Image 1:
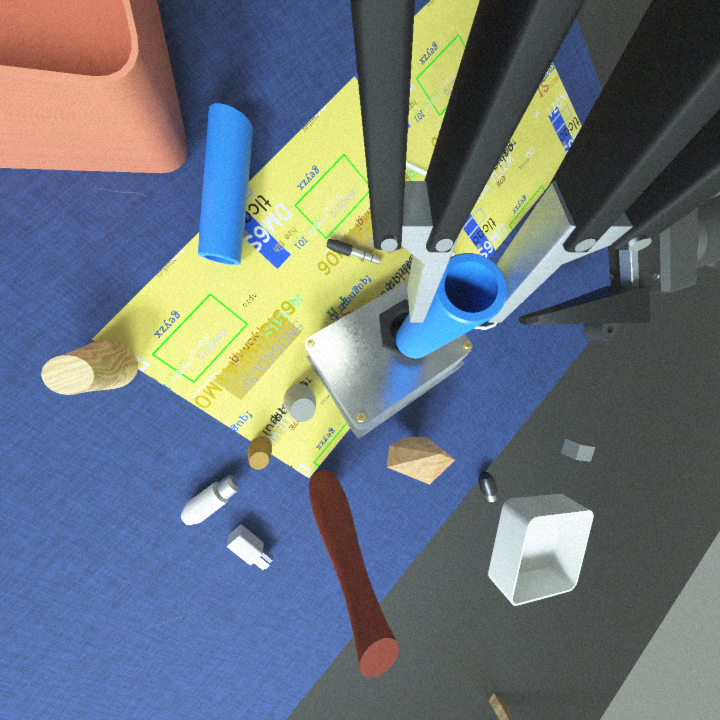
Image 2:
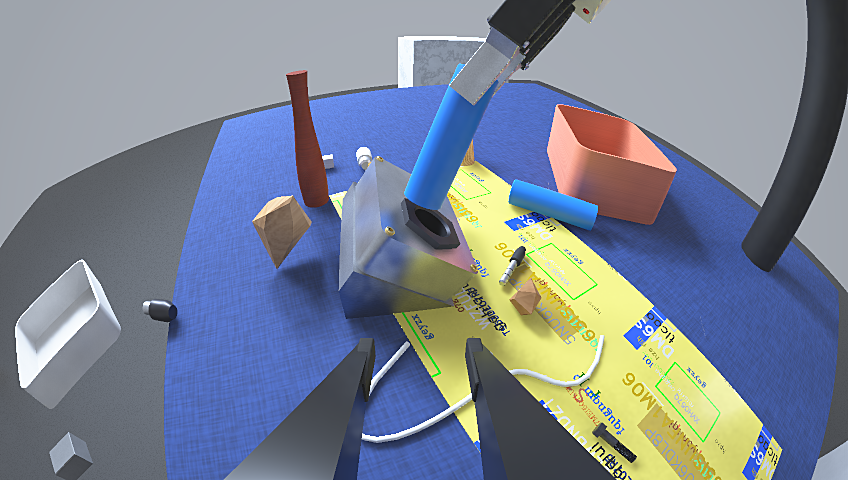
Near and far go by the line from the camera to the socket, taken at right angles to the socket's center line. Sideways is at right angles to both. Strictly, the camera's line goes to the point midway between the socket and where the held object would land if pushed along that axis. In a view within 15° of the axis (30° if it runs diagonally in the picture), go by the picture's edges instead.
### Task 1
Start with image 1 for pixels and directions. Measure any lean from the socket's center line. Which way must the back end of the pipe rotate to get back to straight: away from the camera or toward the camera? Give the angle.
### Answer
Away from the camera, 13°

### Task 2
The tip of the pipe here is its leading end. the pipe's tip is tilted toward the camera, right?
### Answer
no

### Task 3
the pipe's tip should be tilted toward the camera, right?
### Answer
yes

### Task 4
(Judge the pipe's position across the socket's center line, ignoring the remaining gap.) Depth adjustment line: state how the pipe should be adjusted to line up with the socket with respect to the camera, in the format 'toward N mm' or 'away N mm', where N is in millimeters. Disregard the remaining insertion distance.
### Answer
away 13.3 mm

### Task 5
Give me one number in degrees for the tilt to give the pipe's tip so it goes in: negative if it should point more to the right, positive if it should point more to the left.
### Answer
-6°

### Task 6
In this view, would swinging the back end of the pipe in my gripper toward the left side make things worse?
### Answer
No

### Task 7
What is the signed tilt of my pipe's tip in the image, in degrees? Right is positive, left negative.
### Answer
-6°

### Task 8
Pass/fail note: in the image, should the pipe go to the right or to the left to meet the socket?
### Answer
To the left

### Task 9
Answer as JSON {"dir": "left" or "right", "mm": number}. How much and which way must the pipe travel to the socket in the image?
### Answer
{"dir": "left", "mm": 7.4}
